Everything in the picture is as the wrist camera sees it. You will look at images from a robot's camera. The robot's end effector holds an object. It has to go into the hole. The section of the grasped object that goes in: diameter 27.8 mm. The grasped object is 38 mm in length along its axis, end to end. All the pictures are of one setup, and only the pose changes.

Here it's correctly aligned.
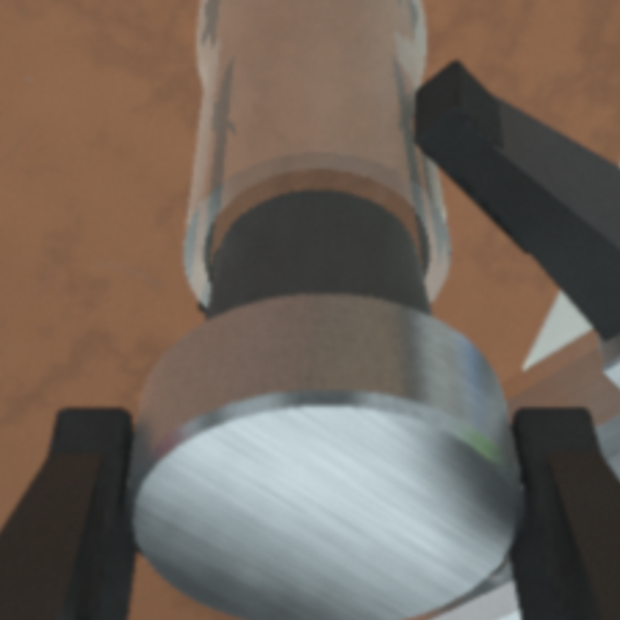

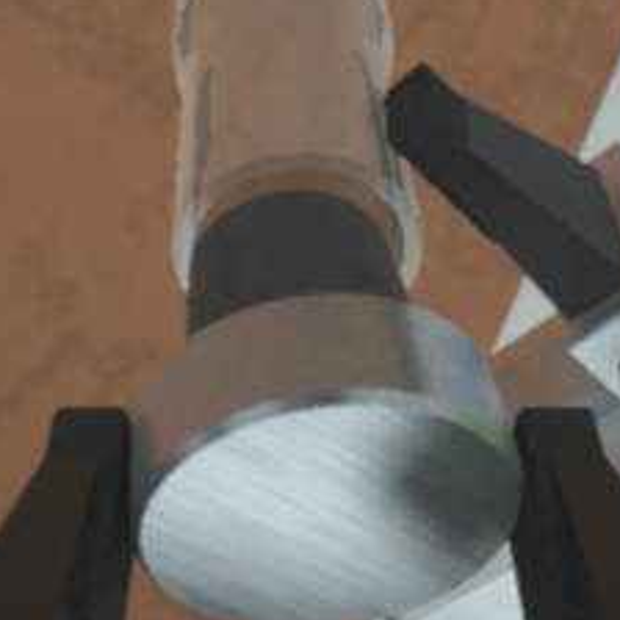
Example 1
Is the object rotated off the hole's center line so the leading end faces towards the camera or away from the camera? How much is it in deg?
0°
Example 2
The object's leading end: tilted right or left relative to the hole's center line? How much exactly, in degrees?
4° left
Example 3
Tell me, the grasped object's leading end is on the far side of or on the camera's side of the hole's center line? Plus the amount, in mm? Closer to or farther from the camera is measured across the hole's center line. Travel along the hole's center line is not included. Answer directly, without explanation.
4.9 mm to the camera's side
